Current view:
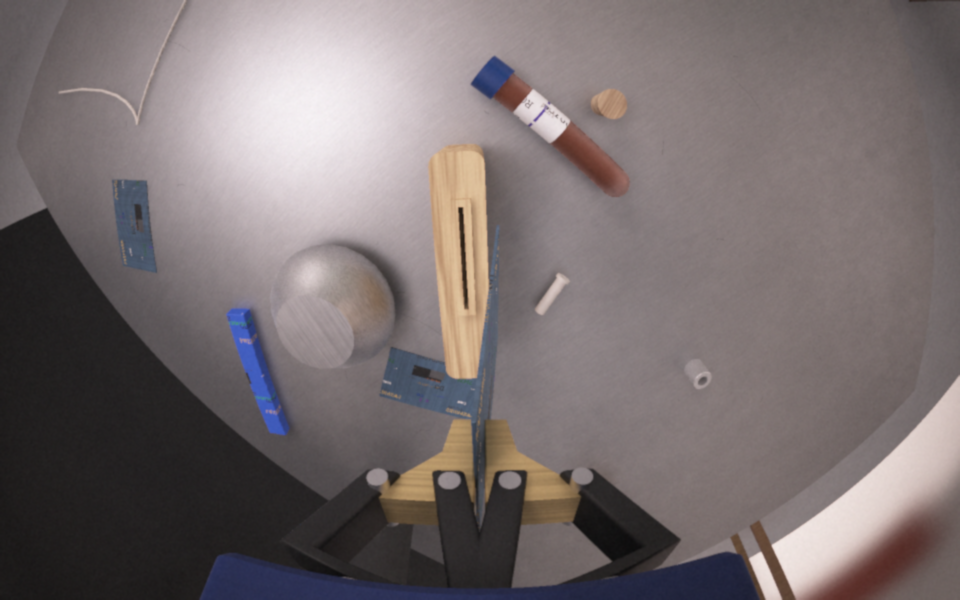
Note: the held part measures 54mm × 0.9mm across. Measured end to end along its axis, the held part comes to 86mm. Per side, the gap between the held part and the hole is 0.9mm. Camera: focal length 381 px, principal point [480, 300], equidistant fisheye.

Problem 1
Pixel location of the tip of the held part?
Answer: [497, 287]

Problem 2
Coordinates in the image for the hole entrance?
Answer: [463, 260]

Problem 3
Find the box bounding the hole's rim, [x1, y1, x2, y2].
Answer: [457, 206, 468, 309]

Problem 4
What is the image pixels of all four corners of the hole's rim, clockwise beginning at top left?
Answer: [457, 207], [463, 206], [468, 309], [464, 309]

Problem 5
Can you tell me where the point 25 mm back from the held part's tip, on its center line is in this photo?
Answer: [493, 327]

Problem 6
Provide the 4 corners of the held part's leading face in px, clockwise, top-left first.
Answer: [496, 228], [499, 228], [497, 337], [495, 337]

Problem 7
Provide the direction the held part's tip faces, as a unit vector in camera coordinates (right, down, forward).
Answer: [0.09, -0.57, 0.82]

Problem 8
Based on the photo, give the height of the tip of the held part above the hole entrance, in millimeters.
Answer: 43.4

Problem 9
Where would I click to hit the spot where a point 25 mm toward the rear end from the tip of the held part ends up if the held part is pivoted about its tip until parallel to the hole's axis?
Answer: [500, 319]

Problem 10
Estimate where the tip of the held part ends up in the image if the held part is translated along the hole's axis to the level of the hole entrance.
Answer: [493, 251]

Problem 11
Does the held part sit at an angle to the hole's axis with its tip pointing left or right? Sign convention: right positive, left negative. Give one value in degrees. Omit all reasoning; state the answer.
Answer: 5.0

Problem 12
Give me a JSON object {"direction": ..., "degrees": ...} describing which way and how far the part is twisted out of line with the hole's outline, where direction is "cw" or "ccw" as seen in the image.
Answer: {"direction": "cw", "degrees": 1.6}

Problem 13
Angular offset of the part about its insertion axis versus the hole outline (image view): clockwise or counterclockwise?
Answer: clockwise

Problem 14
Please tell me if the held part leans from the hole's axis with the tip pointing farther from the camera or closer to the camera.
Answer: closer

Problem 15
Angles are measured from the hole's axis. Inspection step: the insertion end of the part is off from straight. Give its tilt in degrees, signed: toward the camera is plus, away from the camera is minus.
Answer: 7.8°

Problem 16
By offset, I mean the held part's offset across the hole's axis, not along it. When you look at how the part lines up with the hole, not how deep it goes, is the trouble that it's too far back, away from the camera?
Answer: No
